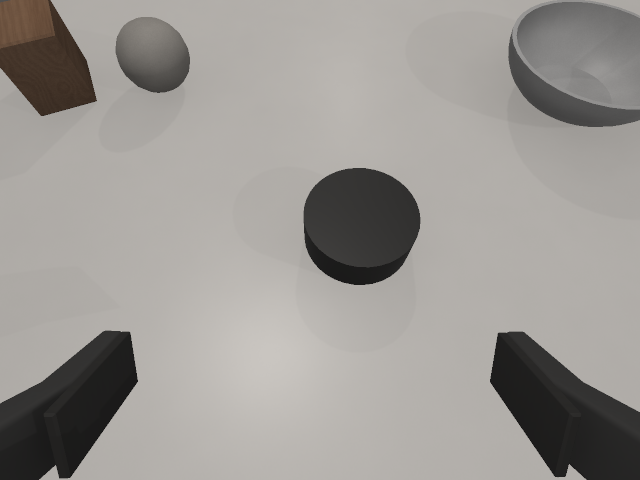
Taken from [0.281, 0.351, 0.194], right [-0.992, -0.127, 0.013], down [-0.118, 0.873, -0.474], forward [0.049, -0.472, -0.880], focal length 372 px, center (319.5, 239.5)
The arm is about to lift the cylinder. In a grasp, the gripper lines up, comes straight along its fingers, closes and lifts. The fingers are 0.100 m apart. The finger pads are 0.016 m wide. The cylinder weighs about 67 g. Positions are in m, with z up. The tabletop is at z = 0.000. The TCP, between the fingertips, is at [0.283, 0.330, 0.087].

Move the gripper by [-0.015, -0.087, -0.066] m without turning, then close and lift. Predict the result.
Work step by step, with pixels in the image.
Open fingertips: [272, 220] and [455, 221]
Their height above the table: 0.020 m
Way in: clear.
The fingers overlap it by 0.013 m from their tips.
Width at the pads: 0.062 m
Once gripped, the pads press on it head-on.
Weight: about 67 g
Center of mass: [359, 225]
The pads can hold that.
Answer: It's held firmly, and lifts cleanly.

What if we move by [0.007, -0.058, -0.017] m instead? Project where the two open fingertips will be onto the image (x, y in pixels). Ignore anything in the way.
[190, 211] and [443, 213]

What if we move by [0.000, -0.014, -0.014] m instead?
[168, 323] and [471, 324]
